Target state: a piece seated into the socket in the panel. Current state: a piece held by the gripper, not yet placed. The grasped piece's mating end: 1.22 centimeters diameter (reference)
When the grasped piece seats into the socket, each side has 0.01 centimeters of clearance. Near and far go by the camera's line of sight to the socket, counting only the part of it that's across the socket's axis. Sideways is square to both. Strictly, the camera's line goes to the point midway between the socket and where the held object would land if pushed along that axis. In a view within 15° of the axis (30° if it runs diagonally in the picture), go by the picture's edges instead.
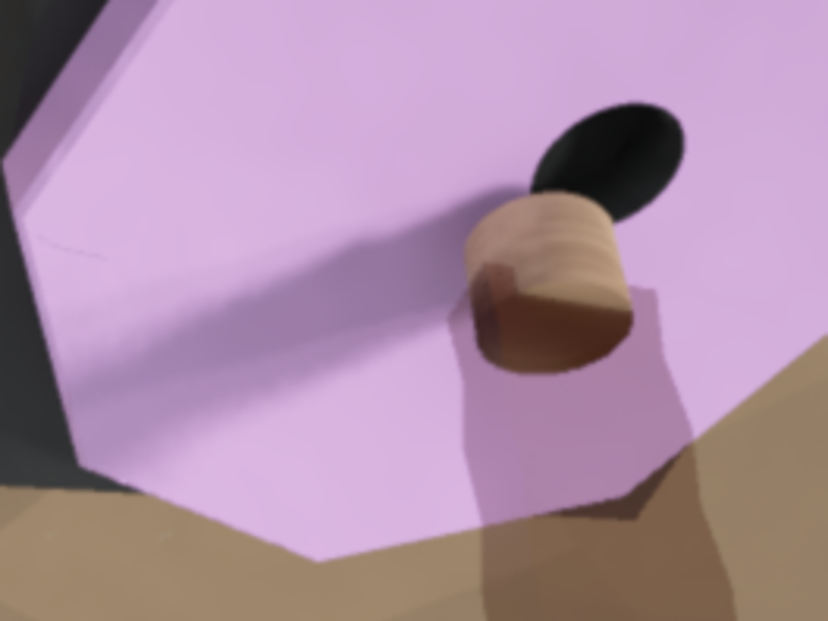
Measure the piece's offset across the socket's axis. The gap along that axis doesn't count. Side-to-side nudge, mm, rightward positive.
7.9 mm

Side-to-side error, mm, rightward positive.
-7.9 mm

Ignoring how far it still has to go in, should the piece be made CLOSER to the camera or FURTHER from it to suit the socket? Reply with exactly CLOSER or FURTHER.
CLOSER

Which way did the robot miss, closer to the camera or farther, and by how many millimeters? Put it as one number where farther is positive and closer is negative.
+0.7 mm

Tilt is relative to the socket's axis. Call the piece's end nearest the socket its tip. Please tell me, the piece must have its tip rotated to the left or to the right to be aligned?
To the left.

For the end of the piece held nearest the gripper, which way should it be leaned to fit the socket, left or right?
right
